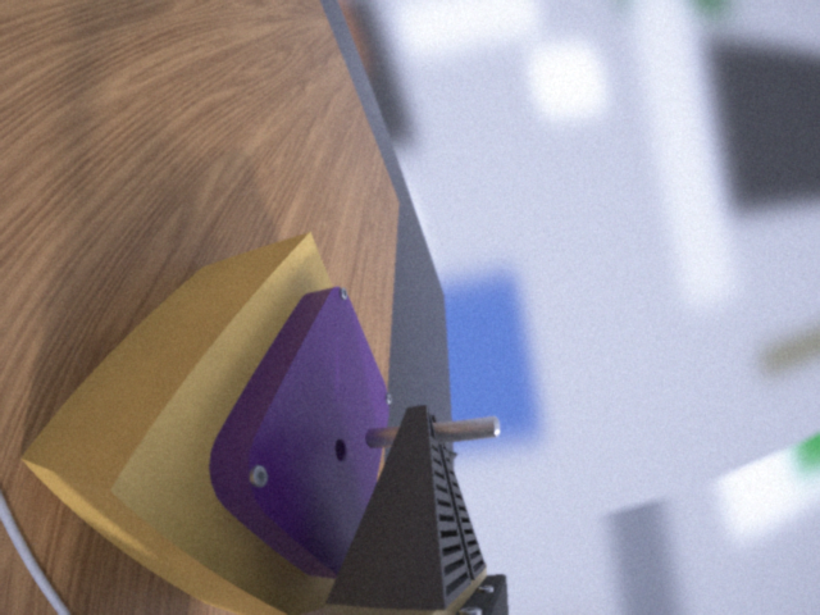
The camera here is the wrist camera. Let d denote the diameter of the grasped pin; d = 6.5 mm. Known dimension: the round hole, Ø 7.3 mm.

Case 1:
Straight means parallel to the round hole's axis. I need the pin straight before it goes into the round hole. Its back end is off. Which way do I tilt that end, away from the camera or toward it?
Away from the camera.
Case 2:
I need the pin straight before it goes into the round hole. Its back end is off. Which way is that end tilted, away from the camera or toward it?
Toward the camera.
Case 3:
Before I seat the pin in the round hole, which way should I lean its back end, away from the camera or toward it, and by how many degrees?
Away from the camera, by 3 degrees.
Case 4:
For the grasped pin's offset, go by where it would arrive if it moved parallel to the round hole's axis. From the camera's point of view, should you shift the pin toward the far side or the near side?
The near side
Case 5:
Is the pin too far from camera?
Yes
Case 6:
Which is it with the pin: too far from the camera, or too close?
Too far from the camera, 2 mm.
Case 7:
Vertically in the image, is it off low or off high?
High
